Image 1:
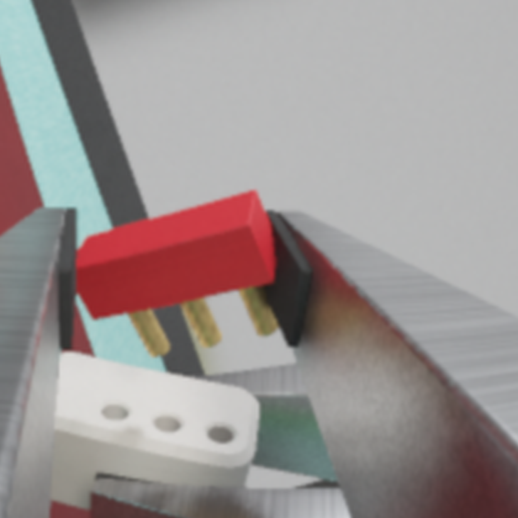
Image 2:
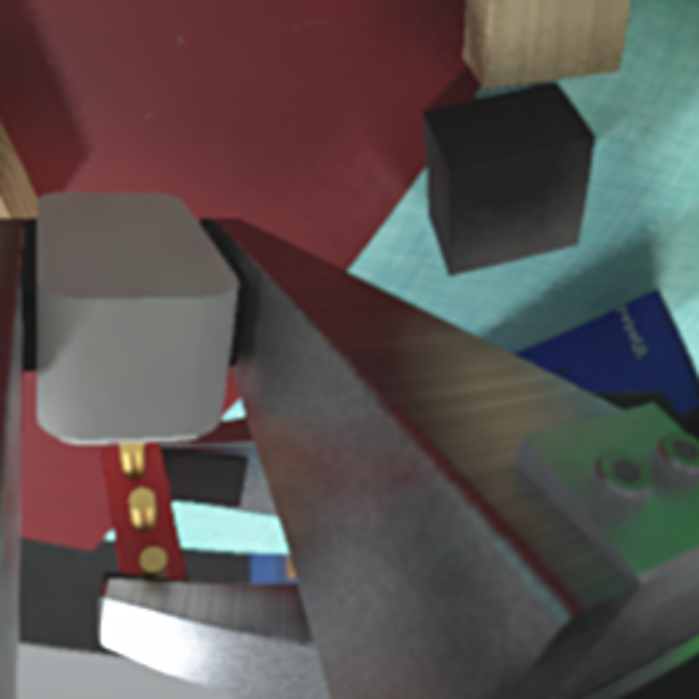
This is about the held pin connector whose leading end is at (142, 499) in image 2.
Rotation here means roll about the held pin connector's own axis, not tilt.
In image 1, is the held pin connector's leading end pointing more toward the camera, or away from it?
away
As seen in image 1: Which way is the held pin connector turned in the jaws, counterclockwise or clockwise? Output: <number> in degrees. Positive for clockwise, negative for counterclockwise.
19
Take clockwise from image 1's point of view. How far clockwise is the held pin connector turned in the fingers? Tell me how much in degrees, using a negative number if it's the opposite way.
19
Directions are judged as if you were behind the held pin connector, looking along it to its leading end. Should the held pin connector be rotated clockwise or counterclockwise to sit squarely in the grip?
counterclockwise
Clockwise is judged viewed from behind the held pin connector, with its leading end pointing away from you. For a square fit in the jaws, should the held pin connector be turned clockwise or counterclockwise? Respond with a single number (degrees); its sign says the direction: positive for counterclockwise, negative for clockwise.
19
